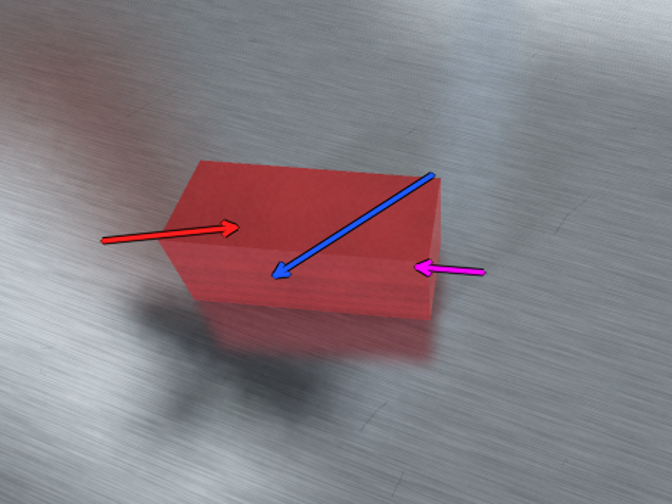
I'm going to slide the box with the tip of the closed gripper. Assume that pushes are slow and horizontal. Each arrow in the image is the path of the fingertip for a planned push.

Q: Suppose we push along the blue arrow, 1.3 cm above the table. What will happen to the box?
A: It slides, and turns clockwise by about 20° (seen from above).
